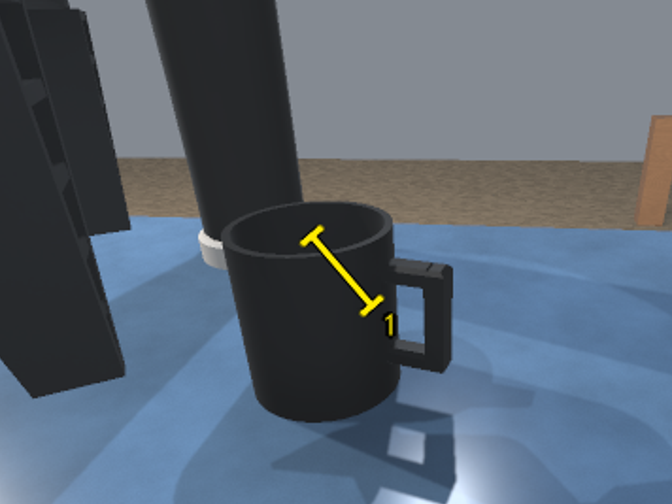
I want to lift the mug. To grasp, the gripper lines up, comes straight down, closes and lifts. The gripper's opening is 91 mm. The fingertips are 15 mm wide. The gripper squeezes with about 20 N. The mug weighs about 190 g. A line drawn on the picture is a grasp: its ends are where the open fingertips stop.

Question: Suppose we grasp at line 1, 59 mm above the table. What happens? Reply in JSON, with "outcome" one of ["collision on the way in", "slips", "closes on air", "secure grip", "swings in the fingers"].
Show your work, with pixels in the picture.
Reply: Open fingertips: (311, 235) and (371, 305)
Way in: clear.
The fingers overlap it by 22 mm from their tips.
Width at the pads: 73 mm
Once gripped, the pads press on it head-on.
Weight: about 190 g
Center of mass: (331, 318), 8 mm horizontally from the middle of where it's gripped
The pads can hold that.
Answer: {"outcome": "secure grip"}
